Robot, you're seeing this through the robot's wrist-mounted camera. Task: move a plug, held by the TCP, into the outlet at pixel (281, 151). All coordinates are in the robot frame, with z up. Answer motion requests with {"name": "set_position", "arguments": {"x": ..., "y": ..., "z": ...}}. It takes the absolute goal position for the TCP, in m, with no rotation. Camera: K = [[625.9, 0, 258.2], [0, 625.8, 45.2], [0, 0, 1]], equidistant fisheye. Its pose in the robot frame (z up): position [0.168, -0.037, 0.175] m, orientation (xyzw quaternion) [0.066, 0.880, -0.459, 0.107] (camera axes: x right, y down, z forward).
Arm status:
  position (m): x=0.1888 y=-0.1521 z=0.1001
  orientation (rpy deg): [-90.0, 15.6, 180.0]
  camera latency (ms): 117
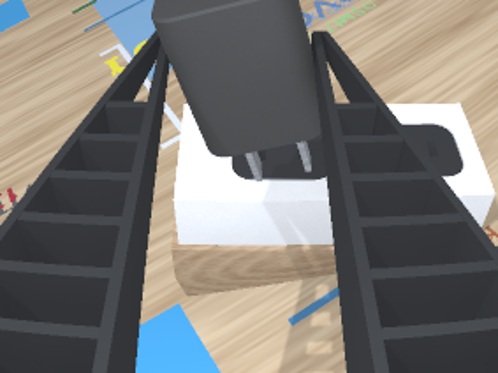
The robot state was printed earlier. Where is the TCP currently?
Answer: x=0.1888 y=-0.1521 z=0.1001
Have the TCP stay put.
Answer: {"name": "set_position", "arguments": {"x": 0.1888, "y": -0.1521, "z": 0.1001}}
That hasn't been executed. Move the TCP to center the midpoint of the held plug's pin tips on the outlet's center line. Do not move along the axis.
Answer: {"name": "set_position", "arguments": {"x": 0.1869, "y": -0.1829, "z": 0.0996}}
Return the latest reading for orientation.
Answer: [-90.0, 15.6, 180.0]
